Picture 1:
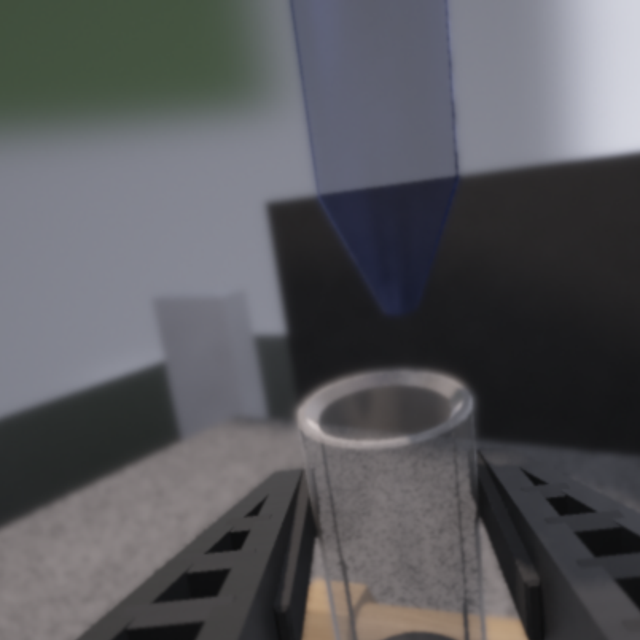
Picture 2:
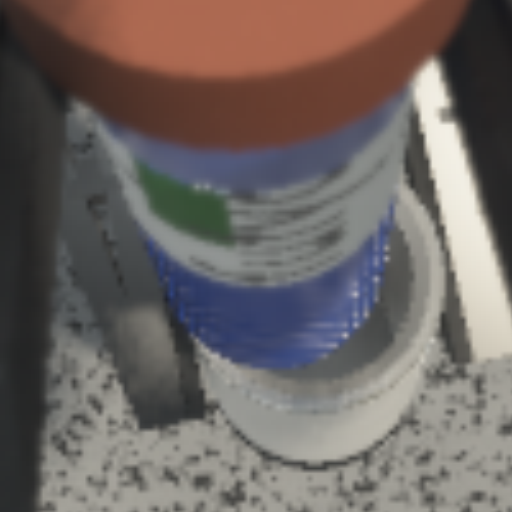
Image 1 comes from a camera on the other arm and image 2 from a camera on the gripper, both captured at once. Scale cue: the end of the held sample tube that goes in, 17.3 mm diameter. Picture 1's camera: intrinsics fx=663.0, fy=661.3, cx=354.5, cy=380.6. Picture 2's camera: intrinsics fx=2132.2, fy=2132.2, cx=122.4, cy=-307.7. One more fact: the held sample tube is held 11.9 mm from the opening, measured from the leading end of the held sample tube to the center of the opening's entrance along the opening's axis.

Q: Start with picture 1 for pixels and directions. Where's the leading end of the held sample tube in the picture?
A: (400, 309)
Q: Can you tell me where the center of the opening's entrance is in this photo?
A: (383, 403)
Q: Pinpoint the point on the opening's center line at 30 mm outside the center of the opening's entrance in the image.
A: (356, 171)
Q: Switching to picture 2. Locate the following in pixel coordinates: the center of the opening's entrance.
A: (310, 272)
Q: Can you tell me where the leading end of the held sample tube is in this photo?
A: (274, 284)
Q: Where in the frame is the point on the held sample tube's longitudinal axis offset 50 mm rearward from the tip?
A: (259, 153)
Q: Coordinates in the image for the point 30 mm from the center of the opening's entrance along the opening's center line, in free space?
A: (309, 206)
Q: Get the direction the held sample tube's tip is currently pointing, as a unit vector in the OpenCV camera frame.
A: [0.08, 0.41, 0.91]
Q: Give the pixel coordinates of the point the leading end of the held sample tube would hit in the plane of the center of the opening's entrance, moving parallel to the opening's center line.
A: (276, 306)
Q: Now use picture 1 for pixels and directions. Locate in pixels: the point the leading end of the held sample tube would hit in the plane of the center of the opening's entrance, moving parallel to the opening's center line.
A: (408, 393)
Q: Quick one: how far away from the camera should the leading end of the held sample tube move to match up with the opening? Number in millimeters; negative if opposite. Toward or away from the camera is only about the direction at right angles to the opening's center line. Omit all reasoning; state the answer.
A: -2.3
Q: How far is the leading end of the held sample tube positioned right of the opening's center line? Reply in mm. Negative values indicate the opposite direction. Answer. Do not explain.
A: 3.5
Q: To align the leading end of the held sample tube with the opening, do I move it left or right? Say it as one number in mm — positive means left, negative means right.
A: 3.5
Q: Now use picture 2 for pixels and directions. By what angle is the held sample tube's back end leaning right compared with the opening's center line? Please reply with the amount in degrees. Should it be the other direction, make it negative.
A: 0
